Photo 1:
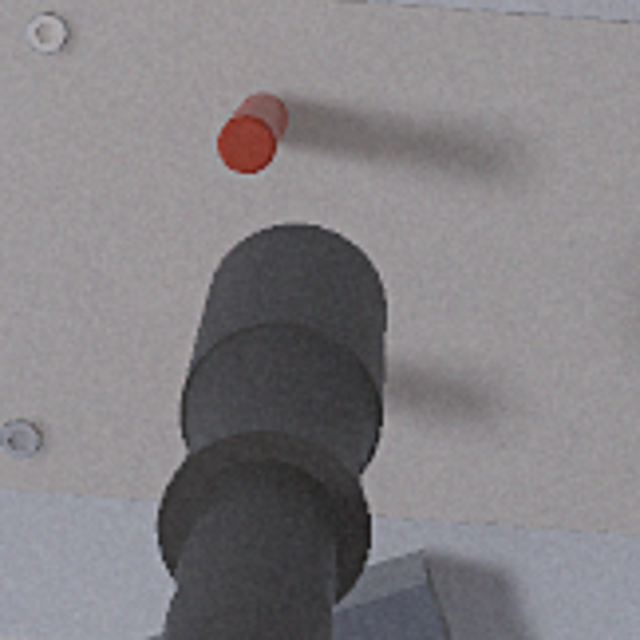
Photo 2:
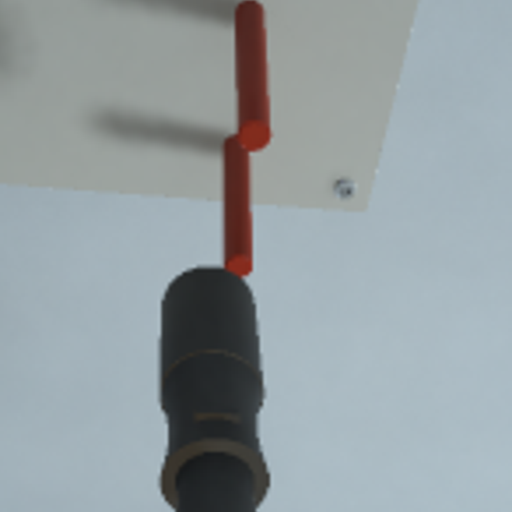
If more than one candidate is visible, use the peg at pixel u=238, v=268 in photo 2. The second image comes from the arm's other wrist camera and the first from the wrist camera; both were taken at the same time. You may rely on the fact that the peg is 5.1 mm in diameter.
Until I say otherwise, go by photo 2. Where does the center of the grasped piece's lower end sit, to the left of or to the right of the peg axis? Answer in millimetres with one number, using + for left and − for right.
5
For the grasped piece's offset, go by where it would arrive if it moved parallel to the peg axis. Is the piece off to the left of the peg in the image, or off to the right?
It's off to the left.
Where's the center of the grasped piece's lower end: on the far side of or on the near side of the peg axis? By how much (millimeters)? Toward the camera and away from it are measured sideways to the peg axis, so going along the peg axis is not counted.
near side, 11 mm
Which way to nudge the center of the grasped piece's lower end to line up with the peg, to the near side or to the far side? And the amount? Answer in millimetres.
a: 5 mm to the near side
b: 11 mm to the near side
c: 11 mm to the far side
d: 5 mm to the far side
c
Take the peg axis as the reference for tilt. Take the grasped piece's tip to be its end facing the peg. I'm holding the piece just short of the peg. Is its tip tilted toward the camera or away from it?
Away from the camera.
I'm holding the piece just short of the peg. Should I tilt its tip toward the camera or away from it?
Toward the camera.
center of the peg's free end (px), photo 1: (246, 145)
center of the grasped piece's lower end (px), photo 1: (297, 307)
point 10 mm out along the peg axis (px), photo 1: (240, 155)
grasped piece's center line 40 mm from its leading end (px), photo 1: (262, 541)
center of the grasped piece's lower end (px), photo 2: (208, 308)
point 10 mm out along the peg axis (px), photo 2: (239, 310)
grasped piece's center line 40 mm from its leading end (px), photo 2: (215, 490)
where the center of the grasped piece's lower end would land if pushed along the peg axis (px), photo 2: (209, 213)
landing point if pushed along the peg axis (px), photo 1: (303, 269)
